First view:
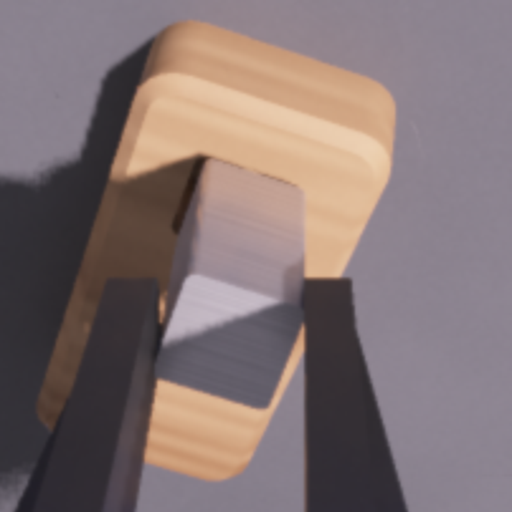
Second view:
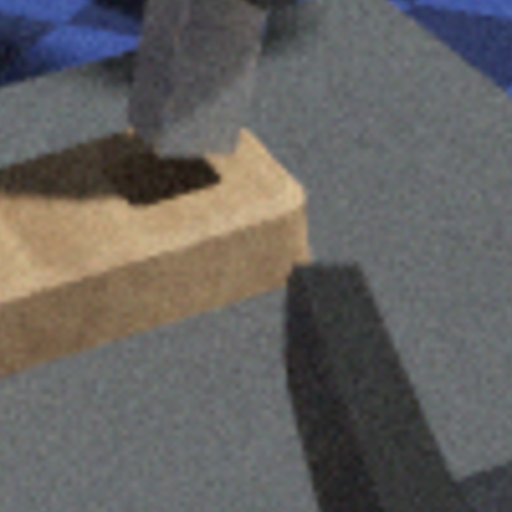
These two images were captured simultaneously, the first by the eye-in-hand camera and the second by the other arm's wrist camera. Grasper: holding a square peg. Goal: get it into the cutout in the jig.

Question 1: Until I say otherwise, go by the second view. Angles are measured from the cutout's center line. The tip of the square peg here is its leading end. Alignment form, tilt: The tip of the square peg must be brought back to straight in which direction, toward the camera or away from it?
The tip must be brought back 5° away from the camera.
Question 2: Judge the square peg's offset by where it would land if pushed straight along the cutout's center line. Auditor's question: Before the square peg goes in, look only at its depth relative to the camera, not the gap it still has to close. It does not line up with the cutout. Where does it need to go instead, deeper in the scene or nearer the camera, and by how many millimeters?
Nearer the camera, 0.8 mm
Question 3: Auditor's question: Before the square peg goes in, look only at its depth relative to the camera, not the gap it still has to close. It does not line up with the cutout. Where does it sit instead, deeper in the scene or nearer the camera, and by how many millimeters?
Deeper in the scene, 0.8 mm
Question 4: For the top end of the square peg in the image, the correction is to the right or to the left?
left
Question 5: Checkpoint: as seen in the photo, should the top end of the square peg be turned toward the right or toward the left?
left
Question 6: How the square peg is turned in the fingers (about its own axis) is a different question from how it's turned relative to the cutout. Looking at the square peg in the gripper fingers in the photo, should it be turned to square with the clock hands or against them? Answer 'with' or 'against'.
against
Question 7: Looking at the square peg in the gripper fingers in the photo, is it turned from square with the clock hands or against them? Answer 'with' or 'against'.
with
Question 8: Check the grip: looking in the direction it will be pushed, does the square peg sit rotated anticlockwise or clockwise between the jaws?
It sits rotated clockwise between the jaws.
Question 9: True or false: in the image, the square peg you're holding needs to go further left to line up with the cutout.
True
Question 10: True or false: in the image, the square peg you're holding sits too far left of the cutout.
False
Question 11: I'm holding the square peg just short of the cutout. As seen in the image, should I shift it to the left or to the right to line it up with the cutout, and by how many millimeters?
To the left, 3.0 mm
